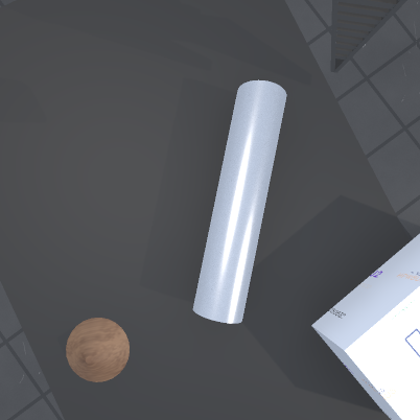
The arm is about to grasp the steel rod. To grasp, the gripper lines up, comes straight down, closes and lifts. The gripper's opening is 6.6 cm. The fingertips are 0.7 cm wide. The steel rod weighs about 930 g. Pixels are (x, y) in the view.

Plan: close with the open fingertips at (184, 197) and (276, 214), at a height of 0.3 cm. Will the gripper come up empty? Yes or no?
No
